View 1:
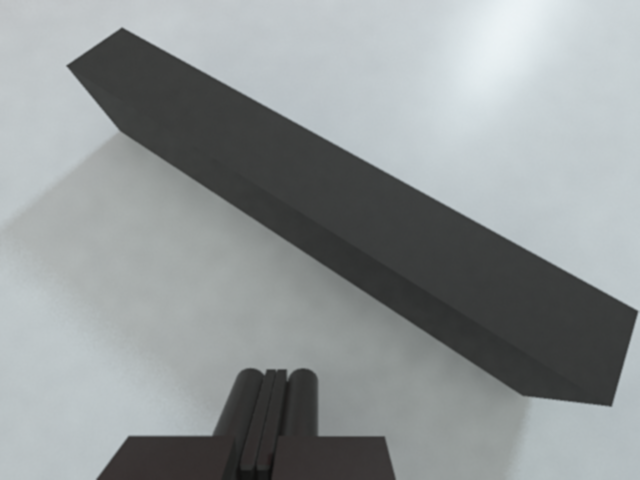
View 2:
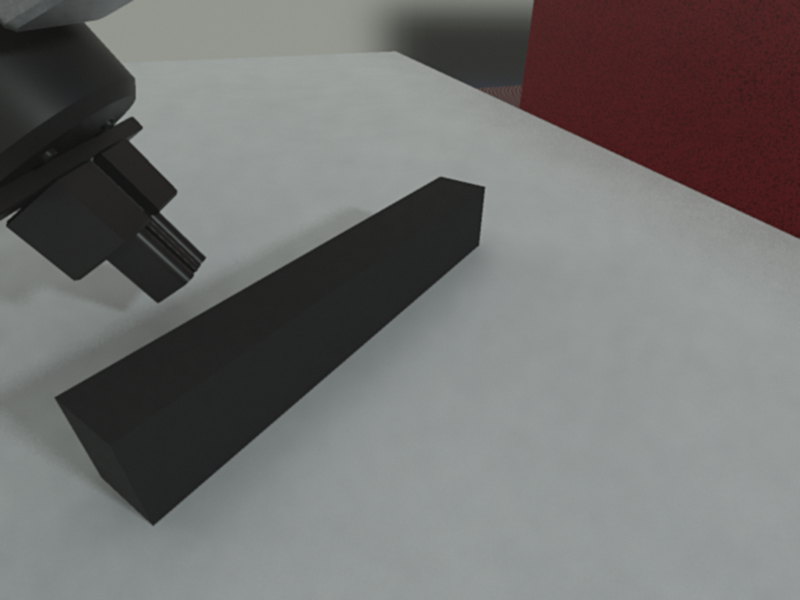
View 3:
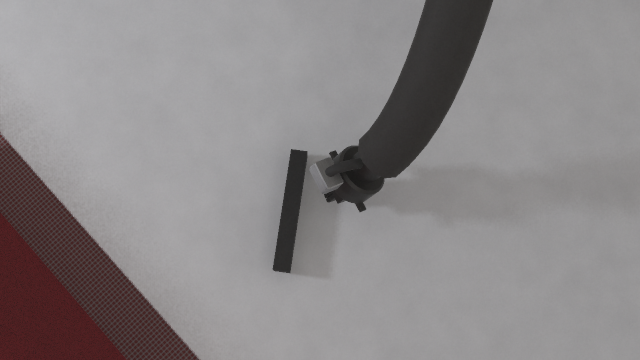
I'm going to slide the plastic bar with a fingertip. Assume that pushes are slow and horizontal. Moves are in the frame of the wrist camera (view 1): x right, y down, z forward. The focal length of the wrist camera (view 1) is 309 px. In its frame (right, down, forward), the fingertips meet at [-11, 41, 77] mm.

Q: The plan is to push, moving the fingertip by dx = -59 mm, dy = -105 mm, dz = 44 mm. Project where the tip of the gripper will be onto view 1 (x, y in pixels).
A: [141, 77]

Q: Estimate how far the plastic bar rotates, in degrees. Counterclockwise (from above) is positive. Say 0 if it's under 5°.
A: -13

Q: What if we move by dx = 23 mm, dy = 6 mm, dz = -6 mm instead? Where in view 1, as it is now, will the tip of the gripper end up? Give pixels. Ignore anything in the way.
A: [372, 438]

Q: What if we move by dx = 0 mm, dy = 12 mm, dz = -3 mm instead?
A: [275, 458]
